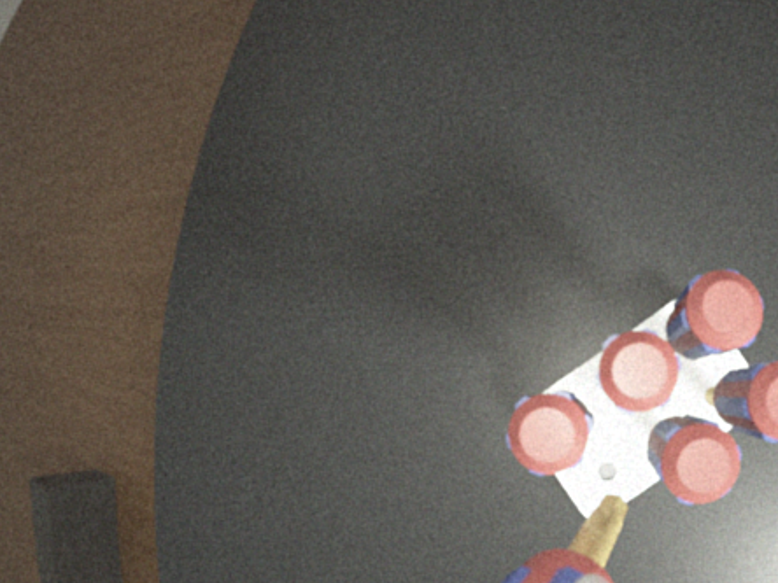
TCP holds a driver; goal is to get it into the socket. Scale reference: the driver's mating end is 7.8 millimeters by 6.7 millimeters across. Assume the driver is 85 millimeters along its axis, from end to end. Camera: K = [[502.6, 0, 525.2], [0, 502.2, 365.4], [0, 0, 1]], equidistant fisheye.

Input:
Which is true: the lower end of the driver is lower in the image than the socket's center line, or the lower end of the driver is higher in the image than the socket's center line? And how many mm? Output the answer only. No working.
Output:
0.4 mm higher
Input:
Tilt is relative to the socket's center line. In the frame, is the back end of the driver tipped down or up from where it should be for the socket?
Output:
down
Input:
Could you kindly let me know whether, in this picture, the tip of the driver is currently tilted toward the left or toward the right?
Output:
The tip is tilted toward the right.
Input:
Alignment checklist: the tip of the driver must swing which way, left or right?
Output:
left
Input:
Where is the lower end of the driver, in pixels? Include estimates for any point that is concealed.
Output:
[612, 506]
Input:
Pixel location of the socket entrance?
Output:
[607, 471]
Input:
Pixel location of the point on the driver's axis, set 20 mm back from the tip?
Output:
[596, 537]
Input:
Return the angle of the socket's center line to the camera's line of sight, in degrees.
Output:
9
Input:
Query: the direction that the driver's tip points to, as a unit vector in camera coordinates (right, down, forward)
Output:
[0.34, -0.08, 0.94]
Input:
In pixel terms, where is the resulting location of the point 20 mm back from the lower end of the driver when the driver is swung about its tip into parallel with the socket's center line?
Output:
[614, 527]
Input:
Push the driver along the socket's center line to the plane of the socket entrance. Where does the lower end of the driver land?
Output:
[609, 470]
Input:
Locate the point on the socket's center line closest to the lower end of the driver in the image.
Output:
[609, 507]
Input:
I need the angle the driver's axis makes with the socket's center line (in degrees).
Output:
13
